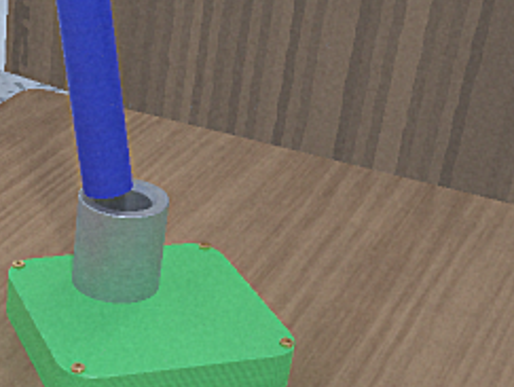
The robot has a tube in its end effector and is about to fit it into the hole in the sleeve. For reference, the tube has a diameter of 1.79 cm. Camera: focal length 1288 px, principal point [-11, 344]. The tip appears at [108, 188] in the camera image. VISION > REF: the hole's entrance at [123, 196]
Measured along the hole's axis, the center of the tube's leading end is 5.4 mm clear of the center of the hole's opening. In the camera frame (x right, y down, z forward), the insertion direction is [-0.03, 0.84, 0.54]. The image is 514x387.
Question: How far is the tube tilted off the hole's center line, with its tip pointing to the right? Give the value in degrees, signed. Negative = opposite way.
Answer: 12
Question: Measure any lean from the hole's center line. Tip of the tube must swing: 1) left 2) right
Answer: 1
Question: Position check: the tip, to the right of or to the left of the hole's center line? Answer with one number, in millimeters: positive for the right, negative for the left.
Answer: -5.9
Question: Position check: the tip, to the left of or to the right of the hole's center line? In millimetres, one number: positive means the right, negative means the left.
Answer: -5.9
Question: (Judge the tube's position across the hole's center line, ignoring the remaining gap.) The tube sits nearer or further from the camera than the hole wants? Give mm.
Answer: Nearer, 6.1 mm.
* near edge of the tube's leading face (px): [106, 198]
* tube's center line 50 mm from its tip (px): [90, 52]
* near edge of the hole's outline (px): [122, 208]
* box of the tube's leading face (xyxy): [83, 178, 132, 198]
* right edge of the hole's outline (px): [152, 198]
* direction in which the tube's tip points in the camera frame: [0.17, 0.87, 0.47]
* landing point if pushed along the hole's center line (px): [106, 202]
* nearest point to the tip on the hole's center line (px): [125, 182]
